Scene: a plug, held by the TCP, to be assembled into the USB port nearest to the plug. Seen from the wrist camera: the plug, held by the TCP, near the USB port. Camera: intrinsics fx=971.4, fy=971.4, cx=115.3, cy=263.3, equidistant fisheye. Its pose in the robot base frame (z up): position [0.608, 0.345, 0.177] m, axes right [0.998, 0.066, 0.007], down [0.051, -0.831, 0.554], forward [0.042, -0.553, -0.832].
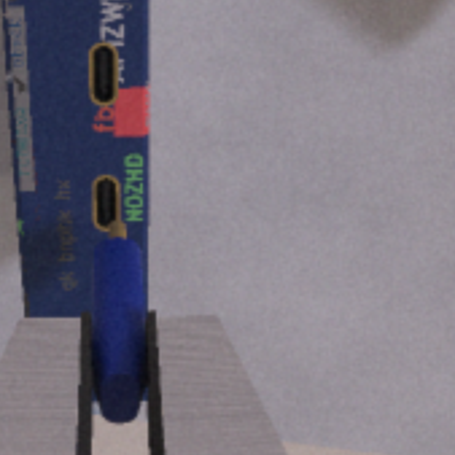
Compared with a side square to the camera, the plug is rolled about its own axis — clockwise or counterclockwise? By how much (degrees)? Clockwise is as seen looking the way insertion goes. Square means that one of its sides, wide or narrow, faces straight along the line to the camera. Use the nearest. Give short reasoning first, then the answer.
Across its tip, its midline runs from (108, 244) to (125, 244)
Square to the camera, that would run from (108, 244) to (125, 244)
So it's rolled about 0°
Final answer: 0°

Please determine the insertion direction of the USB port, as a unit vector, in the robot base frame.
[0.00, 0.00, -1.00]

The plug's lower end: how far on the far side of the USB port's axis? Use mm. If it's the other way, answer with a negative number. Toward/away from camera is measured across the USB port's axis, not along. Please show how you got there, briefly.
Tip at (117, 244), USB port at (106, 203)
Gap along the axis ≈ 11.1 mm
Pushed straight in, it lands at (116, 206)
Its miss has a component of 2.6 px away from the camera
Scale that way ≈ 5.58 px/mm
Offset = 2.6 / 5.58 = 0.5 mm
Final answer: +0.5

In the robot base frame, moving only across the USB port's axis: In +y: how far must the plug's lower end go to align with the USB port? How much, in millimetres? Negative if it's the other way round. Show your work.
Move right ≈ -1.6 mm, along [1.00, 0.07, 0.00]
Move away from the camera ≈ -0.5 mm, along [0.07, -1.00, 0.00]
y: -1.6 × 0.07 + -0.5 × -1.0 = 0.4 mm
Final answer: +0.4

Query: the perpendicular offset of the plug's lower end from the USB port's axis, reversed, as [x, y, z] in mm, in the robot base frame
[-1.6, 0.4, 0.0]
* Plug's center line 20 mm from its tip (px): (118, 323)
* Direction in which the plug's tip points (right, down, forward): [-0.01, -0.52, 0.85]
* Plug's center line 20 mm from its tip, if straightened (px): (118, 328)
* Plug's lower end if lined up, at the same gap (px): (106, 241)
